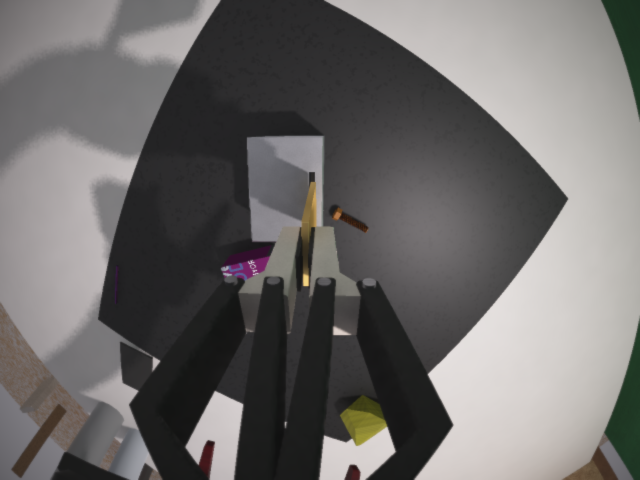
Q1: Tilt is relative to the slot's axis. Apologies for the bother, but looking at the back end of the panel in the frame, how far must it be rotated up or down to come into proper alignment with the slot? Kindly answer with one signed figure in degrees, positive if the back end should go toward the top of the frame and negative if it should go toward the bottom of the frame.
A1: +7°
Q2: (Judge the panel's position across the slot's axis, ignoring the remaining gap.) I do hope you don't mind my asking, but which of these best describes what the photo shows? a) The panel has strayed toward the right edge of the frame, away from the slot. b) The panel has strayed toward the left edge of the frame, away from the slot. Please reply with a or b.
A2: a
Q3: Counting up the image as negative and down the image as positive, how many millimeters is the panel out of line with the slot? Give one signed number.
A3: +4.0 mm
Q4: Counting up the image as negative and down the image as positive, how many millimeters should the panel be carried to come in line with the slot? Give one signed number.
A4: -4.0 mm
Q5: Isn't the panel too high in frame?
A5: No
